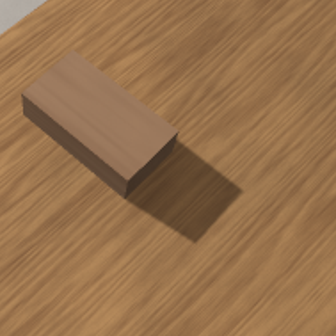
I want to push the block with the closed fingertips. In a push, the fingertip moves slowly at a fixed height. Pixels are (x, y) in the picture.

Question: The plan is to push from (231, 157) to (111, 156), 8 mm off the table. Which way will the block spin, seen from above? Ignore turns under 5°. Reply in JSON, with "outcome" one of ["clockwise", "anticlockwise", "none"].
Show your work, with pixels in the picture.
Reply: In the picture, it goes mostly left.
The center of mass is at (98, 122).
The push's line passes below the center of mass.
Pushing left, below the center of mass, turns it clockwise.
Answer: {"outcome": "clockwise"}
